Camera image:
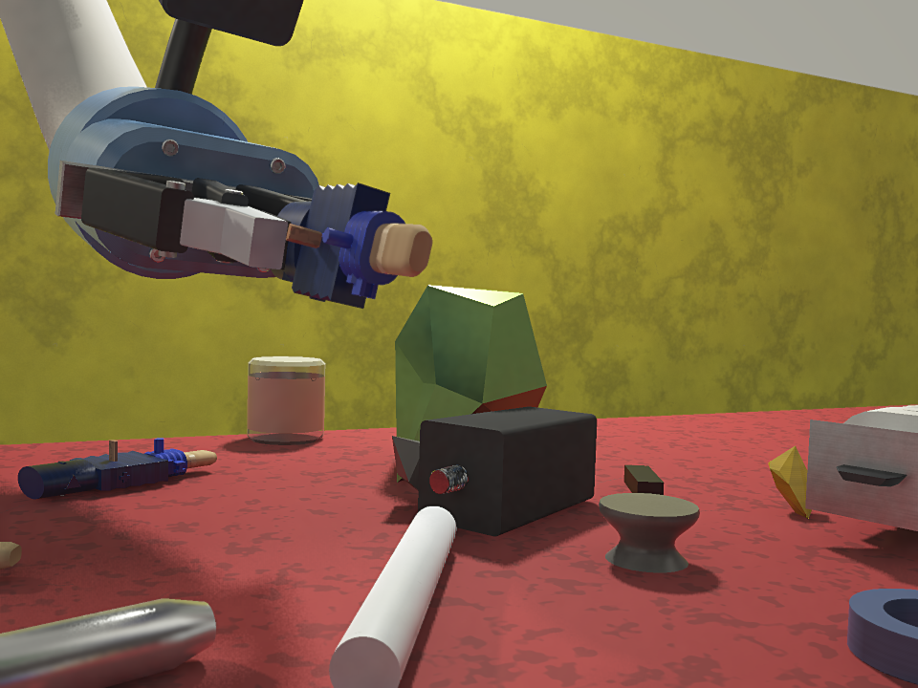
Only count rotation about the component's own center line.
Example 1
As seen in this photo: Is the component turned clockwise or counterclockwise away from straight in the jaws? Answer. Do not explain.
clockwise
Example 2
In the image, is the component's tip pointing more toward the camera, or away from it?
toward
